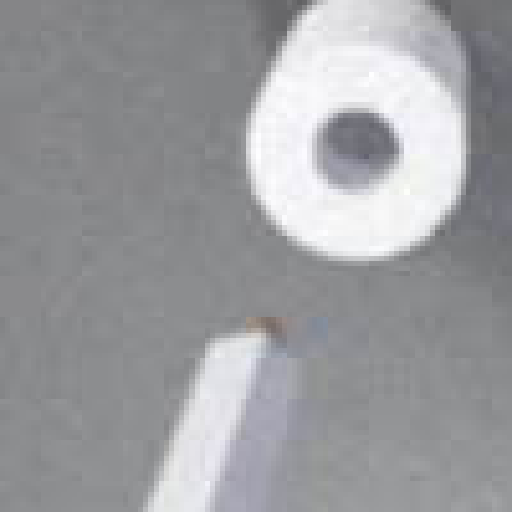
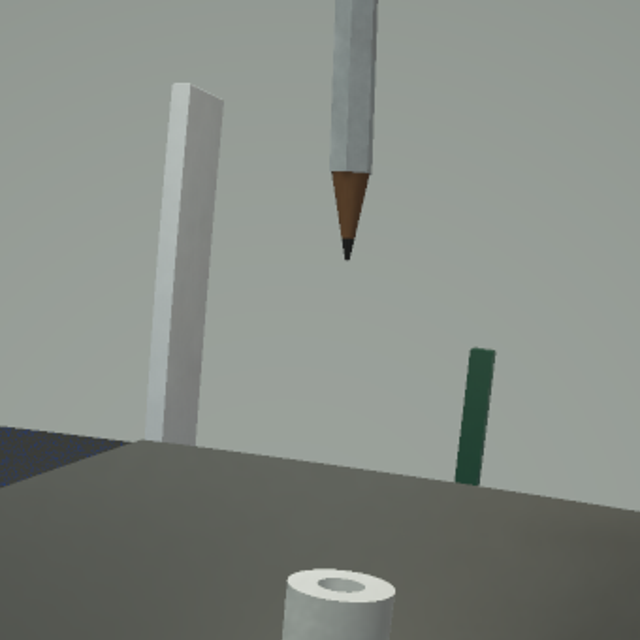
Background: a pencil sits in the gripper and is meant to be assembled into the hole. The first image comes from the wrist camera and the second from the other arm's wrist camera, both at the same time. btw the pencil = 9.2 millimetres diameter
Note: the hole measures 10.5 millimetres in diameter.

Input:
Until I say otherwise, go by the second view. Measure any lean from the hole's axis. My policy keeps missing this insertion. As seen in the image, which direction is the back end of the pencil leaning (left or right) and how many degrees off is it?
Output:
Left, 3 degrees

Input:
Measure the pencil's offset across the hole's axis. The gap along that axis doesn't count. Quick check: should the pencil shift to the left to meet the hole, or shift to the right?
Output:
It should shift to the right.

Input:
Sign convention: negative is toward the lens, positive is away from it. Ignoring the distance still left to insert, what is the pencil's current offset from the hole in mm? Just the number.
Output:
2.0

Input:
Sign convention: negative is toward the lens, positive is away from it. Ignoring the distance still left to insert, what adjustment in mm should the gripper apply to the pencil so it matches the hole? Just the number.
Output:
-2.0
